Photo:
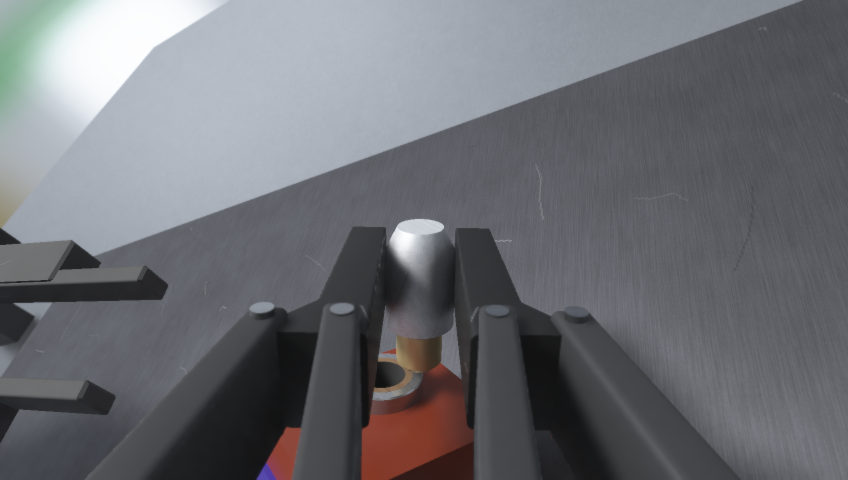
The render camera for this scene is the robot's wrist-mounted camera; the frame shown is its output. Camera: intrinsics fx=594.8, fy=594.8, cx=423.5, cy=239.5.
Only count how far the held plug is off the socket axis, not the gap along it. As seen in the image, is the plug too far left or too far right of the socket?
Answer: Too far right

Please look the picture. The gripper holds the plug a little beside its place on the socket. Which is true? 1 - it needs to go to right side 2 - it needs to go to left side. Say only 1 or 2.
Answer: 2

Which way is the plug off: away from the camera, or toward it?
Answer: away

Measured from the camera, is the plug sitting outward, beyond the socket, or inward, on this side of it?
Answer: Outward
